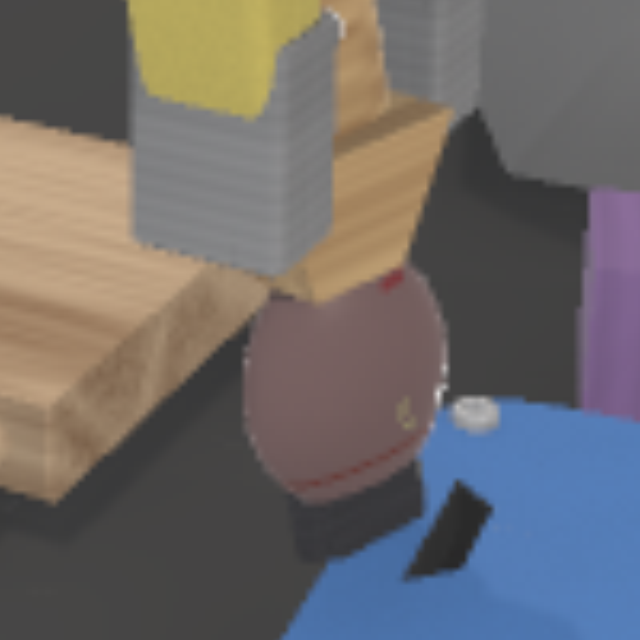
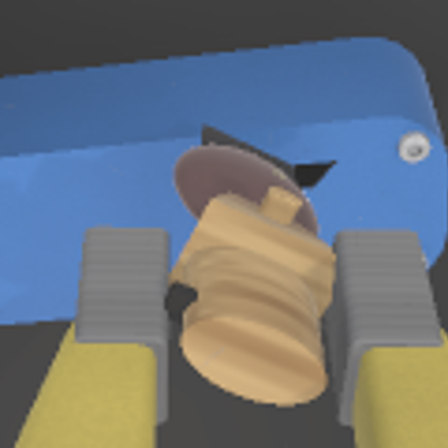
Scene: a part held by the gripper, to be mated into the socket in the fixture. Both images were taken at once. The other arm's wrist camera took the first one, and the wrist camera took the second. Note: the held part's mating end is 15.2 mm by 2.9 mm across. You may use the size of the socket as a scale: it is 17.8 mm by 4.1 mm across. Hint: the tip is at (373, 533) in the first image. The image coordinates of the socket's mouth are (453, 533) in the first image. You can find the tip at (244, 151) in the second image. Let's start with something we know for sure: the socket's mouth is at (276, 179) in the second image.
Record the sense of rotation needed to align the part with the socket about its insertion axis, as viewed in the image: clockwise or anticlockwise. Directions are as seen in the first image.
anticlockwise
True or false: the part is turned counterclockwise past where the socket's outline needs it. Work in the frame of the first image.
False
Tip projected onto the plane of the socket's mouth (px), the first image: (372, 544)
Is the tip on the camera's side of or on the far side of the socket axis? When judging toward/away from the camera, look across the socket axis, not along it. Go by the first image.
Camera's side
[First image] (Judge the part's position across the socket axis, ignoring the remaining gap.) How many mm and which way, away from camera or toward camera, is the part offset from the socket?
3 mm toward the camera.
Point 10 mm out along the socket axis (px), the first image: (459, 439)
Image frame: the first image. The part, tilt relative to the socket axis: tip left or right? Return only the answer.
Right
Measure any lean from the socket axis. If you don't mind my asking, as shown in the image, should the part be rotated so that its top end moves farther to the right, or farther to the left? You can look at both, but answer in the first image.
Its top end should move 10° farther to the right.
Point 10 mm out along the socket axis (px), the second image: (280, 220)
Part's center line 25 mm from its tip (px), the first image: (331, 284)
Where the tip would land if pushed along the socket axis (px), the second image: (244, 147)
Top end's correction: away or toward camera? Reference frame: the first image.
toward
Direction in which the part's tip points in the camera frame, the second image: [0.02, -0.54, 0.84]
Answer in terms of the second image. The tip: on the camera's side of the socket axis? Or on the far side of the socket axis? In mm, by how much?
Camera's side, 6 mm
